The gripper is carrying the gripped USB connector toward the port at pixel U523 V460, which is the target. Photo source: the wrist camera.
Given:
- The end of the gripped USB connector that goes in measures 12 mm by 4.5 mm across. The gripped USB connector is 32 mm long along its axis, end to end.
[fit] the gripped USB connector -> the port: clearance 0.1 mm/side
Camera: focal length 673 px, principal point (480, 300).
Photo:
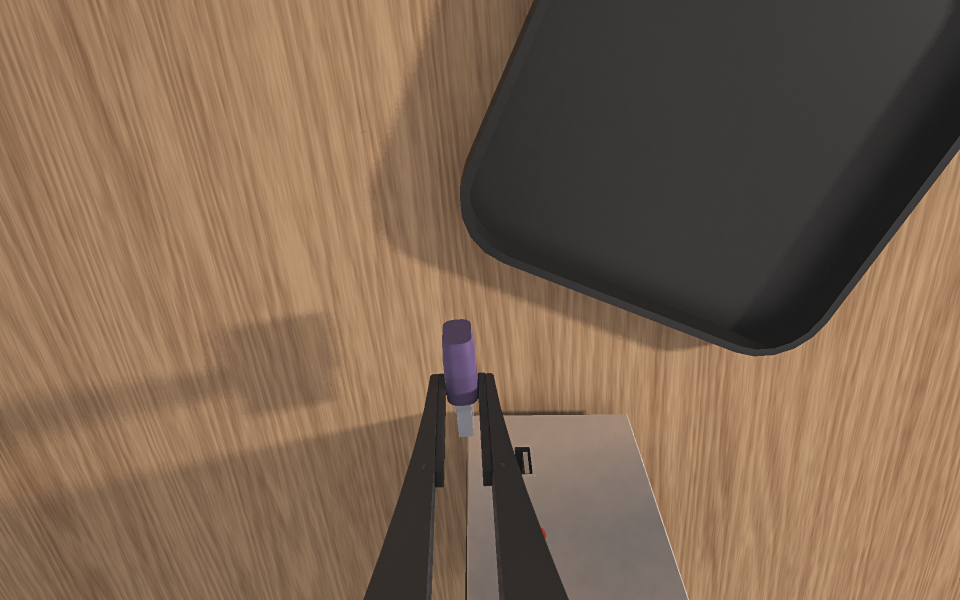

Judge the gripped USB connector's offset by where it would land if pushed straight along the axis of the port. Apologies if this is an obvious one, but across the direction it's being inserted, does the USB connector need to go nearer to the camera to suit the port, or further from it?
nearer
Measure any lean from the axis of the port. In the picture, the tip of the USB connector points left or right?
right
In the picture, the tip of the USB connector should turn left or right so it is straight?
left
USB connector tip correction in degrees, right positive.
-4
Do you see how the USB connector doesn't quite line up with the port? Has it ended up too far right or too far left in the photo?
It's ended up too far left.
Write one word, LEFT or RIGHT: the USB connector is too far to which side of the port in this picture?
LEFT
